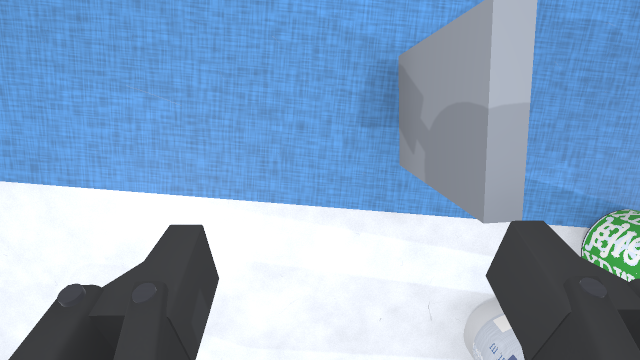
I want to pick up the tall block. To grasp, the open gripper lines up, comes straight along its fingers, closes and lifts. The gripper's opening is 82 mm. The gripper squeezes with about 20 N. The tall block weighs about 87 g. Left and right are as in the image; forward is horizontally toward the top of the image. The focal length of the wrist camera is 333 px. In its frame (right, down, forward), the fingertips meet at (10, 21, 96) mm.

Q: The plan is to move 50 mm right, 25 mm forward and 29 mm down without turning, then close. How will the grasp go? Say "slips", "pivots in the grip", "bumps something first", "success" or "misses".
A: success
